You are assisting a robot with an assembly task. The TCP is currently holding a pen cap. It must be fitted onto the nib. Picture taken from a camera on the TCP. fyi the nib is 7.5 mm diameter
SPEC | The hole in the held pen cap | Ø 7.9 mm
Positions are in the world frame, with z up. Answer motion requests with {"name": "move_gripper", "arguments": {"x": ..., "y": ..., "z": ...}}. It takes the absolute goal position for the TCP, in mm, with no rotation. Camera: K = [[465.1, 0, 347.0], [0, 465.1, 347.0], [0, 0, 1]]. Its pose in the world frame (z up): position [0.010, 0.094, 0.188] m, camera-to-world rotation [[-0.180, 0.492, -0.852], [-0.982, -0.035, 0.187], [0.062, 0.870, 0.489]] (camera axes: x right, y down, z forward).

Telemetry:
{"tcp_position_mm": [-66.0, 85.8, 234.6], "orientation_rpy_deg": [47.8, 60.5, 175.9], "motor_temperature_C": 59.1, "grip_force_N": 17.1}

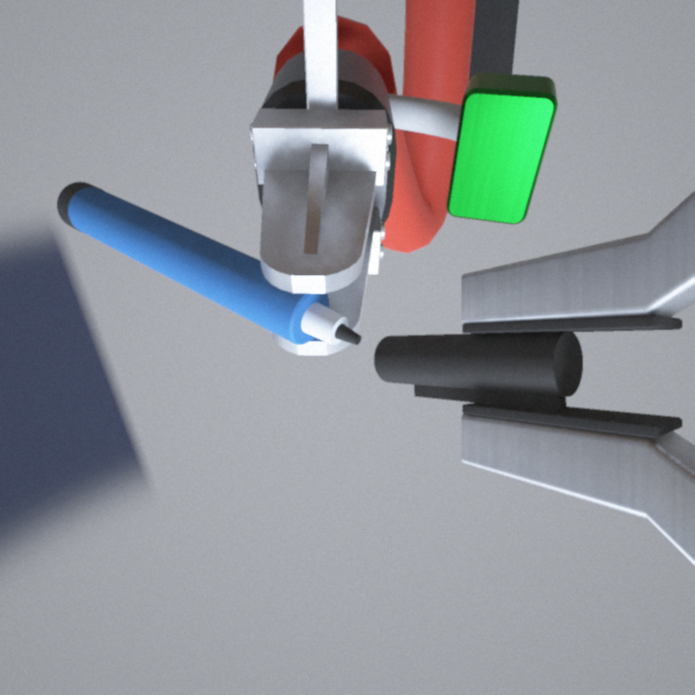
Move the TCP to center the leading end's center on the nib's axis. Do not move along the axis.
{"name": "move_gripper", "arguments": {"x": -63.9, "y": 86.2, "z": 232.0}}

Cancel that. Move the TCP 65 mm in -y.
{"name": "move_gripper", "arguments": {"x": -66.0, "y": 20.8, "z": 234.6}}
